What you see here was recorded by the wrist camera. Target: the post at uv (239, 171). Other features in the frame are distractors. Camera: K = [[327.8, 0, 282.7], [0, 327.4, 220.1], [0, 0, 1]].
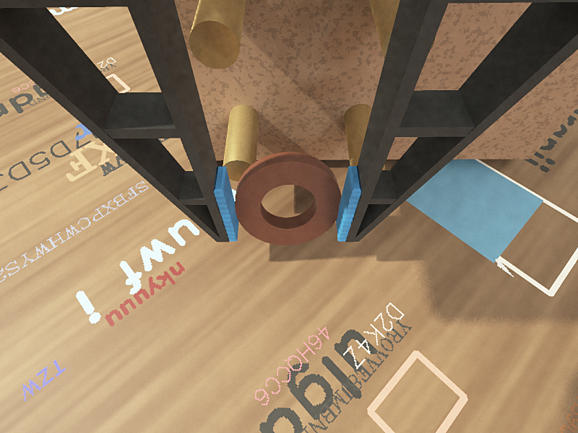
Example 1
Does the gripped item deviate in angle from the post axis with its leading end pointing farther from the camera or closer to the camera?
Farther
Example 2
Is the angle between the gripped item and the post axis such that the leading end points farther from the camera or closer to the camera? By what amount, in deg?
Farther, 18°
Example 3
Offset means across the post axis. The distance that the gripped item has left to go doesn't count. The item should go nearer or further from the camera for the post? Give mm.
Nearer, 2 mm.
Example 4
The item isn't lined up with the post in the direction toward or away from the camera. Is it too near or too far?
Too far
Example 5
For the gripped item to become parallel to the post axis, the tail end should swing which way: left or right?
Left
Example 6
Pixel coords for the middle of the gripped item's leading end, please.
[287, 196]
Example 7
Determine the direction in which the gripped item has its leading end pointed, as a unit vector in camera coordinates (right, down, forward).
[-0.05, -0.66, 0.75]
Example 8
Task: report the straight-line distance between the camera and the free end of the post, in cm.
9.2 cm
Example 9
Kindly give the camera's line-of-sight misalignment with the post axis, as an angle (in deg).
51°
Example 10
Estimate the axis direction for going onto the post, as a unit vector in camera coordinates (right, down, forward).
[0.00, -0.85, 0.52]
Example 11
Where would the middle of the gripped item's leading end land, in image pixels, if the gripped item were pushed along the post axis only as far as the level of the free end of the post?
[287, 178]
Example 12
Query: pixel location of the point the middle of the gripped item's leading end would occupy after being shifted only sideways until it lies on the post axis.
[237, 189]
